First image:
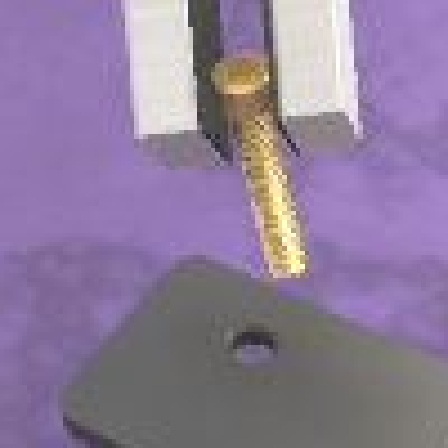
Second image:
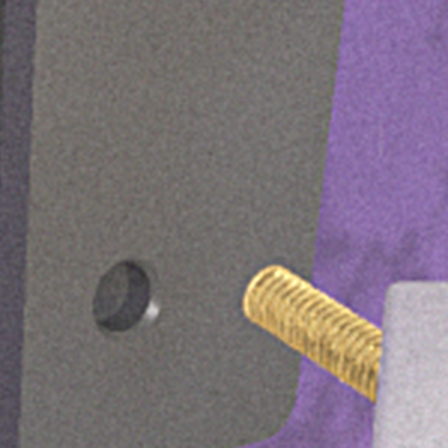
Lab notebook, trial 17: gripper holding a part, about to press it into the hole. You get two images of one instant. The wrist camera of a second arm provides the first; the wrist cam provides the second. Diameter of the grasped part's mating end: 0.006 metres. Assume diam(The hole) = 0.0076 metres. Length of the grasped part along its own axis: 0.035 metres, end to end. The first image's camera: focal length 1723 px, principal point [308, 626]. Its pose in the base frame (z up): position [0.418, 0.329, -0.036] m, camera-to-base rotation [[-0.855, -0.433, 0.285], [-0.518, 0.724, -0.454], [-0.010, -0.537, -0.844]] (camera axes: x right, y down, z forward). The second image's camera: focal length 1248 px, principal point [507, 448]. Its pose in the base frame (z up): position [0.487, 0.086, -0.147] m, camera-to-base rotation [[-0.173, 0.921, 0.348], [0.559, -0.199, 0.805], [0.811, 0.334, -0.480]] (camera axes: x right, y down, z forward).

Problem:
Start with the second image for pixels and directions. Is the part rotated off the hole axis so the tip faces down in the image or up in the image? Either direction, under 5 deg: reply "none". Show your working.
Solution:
Tip at [265, 292]
10 mm back along its center line: [339, 341]
If it were straight, that would be at [343, 322]
The difference has a component of 18.9 px down in the image
At about 10.85 px/mm, that's 18.9 / 10.85 = 1.7 mm
Its rear end leans asin(1.7 / 10) = 10° that way, so its tip points up in the image
Final answer: up

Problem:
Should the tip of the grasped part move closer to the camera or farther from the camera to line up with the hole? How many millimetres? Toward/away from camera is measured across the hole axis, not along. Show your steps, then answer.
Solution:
The second image: tip at [265, 292], hole at [128, 300]
The first image: tip at [287, 267], hole at [252, 343]
Let g be the gap along the axis, d the offset away from the second image's camera, and s the offset downward in the second image
s ≈ -5.8 mm
In the second image it looks 11.2 mm out along the axis: 0.68 g + 0.73 d + 0.02 s = 11.2
In the first image it looks 11.2 mm out along the axis: 0.67 g - 0.41 d + 0.62 s = 11.2
Solving: g = 20.1 mm, d = -3.2 mm
Final answer: 3.2 mm farther

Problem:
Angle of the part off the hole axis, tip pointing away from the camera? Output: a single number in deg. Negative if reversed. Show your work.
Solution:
If it were straight, the part would be seen about 49° from end-on
It's seen about 53° from end-on
Its rear end leans 53 - 49 = 4° farther from the camera, so its tip points closer to the camera
Final answer: -4

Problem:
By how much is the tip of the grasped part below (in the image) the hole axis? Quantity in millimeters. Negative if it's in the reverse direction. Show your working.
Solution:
Tip at [265, 292], hole at [128, 300]
Gap along the axis ≈ 20.1 mm
Pushed straight in, it lands at [125, 239]
Its miss has a component of 55.6 px up in the image
Scale that way ≈ 9.55 px/mm
Offset = 55.6 / 9.55 = 5.8 mm
Final answer: -5.8
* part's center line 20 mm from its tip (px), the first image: [262, 160]
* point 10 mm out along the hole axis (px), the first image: [249, 300]
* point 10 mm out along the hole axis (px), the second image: [193, 327]
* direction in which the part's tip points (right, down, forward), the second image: [-0.76, -0.50, 0.40]
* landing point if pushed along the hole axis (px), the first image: [289, 355]
